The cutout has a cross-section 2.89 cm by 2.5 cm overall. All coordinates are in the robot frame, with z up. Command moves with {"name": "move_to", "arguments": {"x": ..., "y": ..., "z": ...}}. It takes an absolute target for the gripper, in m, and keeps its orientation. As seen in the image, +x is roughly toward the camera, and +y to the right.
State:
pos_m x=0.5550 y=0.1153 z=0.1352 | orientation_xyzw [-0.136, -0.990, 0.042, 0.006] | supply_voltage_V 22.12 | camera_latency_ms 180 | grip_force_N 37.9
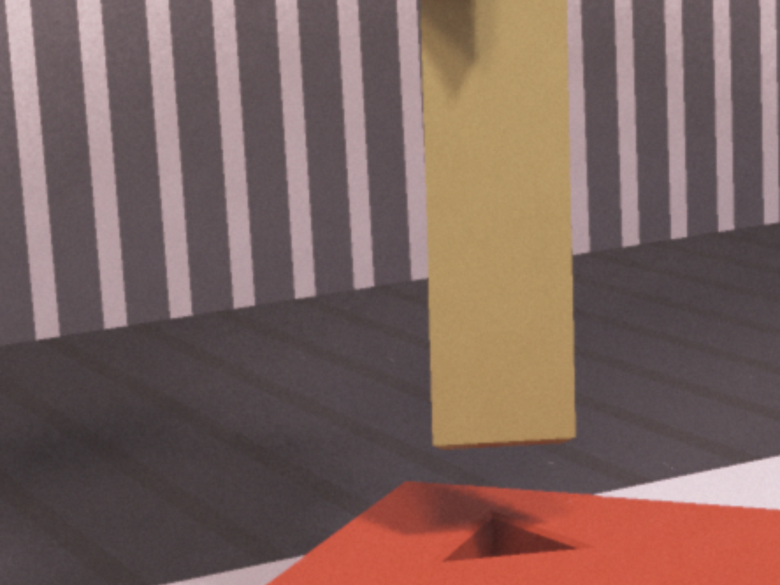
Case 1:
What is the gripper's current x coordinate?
0.5550 m

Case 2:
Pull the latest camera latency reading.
180 ms

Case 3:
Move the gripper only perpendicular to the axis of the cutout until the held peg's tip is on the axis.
{"name": "move_to", "arguments": {"x": 0.5629, "y": 0.1166, "z": 0.1352}}
